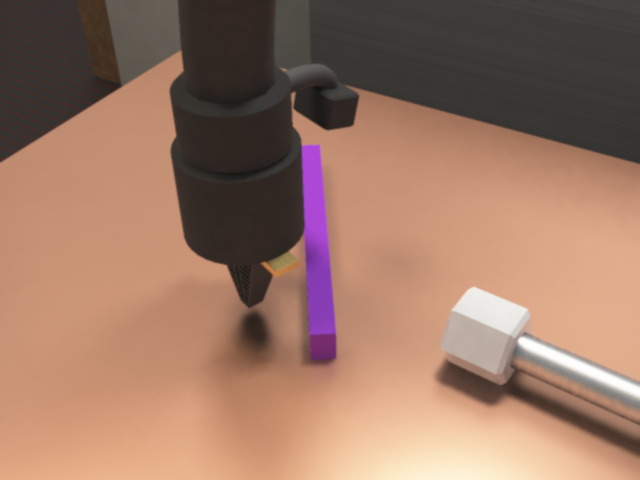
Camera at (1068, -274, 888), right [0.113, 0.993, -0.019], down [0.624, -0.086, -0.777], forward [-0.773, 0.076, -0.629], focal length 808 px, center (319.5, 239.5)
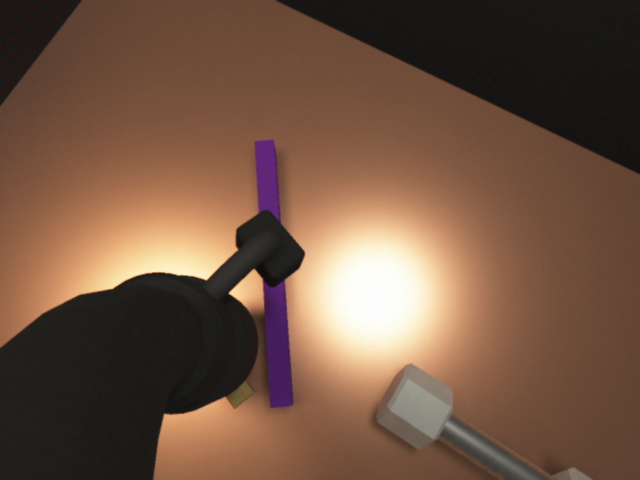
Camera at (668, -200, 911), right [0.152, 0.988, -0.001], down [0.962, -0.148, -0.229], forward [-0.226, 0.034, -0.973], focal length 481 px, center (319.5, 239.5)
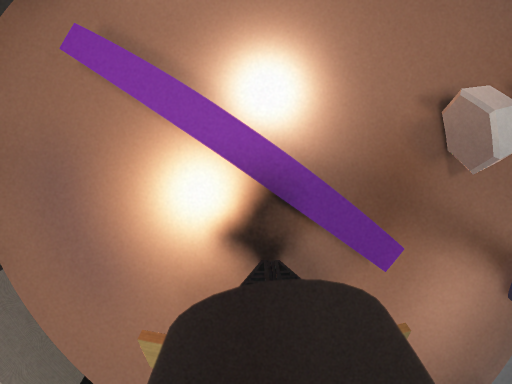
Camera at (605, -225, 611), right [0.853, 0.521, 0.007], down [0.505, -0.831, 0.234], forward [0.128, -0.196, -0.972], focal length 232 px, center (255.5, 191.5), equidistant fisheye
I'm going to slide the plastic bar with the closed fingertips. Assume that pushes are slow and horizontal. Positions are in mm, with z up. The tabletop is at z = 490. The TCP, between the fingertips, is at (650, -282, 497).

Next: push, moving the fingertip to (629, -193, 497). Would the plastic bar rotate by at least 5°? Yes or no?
Yes

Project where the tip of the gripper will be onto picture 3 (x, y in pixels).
(328, 110)

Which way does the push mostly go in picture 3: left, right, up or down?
up

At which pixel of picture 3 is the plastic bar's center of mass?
(224, 132)

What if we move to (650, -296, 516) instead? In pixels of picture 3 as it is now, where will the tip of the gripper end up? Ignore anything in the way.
(257, 306)

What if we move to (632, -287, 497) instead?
(238, 261)
